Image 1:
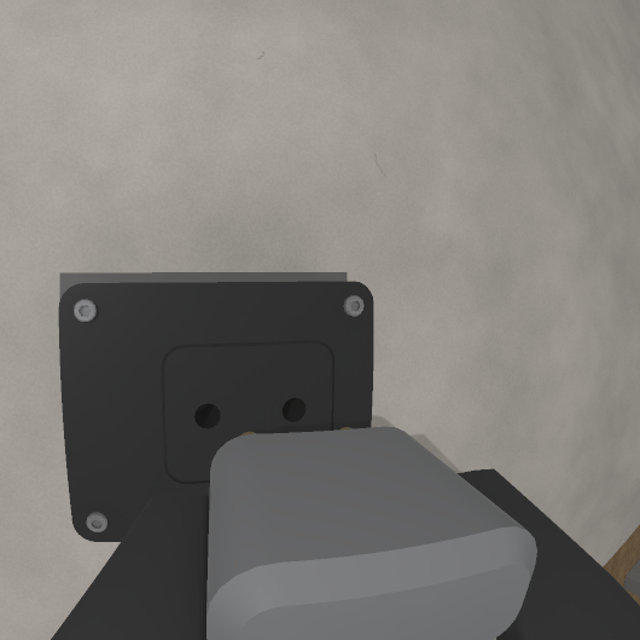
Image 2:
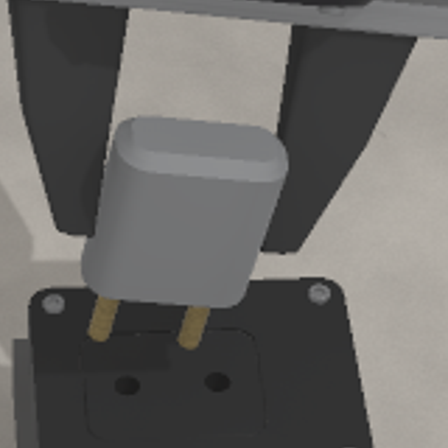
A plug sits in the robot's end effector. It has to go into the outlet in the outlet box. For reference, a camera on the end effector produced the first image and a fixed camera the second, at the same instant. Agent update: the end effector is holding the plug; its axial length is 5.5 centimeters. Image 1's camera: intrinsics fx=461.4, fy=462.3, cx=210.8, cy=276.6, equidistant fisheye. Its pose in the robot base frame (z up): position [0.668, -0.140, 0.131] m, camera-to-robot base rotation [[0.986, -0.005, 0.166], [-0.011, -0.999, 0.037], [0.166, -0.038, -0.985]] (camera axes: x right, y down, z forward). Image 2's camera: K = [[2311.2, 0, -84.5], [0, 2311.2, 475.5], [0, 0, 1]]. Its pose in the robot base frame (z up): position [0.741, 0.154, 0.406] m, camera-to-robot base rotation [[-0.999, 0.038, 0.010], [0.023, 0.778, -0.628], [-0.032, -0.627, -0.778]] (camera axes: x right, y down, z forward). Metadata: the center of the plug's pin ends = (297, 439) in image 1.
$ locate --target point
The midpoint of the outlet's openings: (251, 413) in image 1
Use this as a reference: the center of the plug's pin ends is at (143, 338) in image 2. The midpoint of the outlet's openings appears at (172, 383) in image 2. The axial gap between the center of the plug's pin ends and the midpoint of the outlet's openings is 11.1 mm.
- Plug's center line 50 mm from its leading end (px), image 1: (381, 602)
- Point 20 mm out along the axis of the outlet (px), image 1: (281, 441)
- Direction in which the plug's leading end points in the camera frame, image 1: [0.01, 0.00, 1.00]
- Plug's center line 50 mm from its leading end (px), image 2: (199, 157)
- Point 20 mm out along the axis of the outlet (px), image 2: (177, 319)
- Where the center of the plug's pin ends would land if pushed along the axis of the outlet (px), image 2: (140, 374)
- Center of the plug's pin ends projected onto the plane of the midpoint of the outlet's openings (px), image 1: (280, 424)
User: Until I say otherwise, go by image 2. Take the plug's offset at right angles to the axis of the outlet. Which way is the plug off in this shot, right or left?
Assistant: It's off to the left.
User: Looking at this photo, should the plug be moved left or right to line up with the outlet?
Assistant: It should be moved right.
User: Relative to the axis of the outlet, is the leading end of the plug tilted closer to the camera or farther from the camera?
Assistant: Closer
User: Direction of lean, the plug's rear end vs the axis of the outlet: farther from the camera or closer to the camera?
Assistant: Farther
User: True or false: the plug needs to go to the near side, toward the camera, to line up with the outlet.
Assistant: True
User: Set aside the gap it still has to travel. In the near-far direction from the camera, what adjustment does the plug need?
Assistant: Move it nearer the camera.
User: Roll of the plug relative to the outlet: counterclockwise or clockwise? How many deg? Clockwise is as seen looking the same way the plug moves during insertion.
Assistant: 0.0°
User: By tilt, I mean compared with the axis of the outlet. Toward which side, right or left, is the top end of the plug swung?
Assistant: right
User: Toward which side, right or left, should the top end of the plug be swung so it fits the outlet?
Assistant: left
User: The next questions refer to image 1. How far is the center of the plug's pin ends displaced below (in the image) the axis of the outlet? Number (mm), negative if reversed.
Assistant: 3.0
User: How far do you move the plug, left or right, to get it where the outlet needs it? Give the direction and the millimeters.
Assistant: 6.4 mm left
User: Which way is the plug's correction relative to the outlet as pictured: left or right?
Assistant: Left
